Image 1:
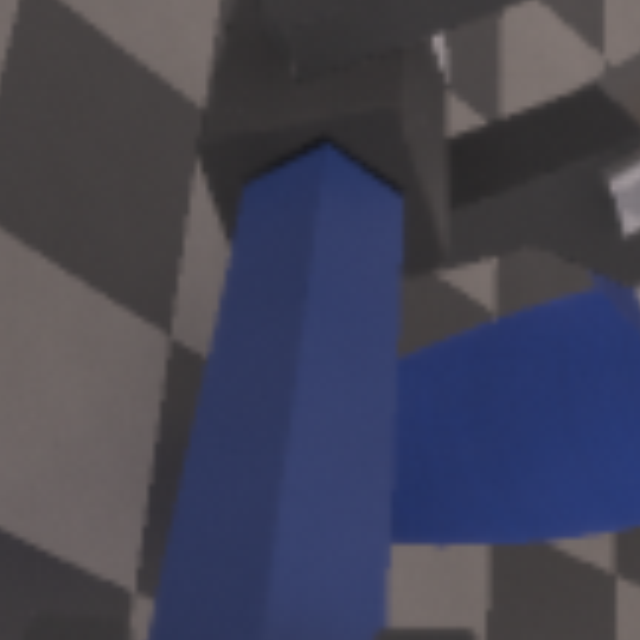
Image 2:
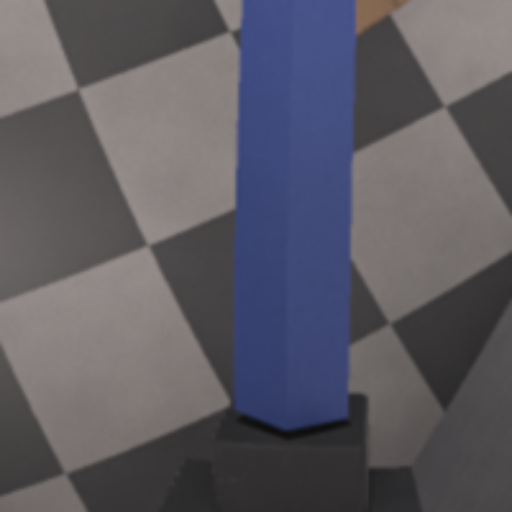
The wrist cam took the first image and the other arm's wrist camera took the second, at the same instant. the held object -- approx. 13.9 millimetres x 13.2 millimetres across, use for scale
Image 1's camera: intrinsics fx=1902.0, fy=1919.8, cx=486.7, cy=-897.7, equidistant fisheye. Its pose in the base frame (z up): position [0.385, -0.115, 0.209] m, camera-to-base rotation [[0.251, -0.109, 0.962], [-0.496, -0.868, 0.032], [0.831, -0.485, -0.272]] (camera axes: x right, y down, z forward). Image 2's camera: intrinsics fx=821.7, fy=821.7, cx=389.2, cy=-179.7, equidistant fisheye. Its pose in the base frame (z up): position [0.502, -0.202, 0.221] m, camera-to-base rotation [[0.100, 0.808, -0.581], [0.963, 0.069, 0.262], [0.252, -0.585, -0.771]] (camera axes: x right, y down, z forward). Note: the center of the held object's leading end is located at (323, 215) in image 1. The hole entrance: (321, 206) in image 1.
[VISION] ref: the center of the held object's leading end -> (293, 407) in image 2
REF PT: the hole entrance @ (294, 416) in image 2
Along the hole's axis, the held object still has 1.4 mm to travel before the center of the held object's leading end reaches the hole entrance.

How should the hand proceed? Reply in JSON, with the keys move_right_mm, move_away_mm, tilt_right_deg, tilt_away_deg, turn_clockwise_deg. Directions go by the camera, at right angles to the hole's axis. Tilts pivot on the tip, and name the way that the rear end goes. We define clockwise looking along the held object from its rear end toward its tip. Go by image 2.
{"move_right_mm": 0.1, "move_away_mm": 0.1, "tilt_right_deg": -2, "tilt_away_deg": 1, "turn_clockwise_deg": -1}
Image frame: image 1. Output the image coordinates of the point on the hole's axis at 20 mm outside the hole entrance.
(307, 326)
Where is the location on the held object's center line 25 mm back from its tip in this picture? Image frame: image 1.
(304, 362)
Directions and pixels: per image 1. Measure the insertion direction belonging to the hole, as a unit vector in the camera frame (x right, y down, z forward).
[-0.02, 0.05, 1.00]
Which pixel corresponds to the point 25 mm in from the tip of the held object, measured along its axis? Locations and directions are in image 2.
(294, 224)
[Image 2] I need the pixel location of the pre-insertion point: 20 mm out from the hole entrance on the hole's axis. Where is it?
(290, 273)
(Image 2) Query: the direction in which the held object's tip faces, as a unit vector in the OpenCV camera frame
[-0.02, 0.95, -0.30]
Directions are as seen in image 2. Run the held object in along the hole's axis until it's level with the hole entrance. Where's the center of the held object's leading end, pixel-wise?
(293, 417)
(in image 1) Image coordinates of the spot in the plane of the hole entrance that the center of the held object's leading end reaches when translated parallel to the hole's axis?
(324, 207)
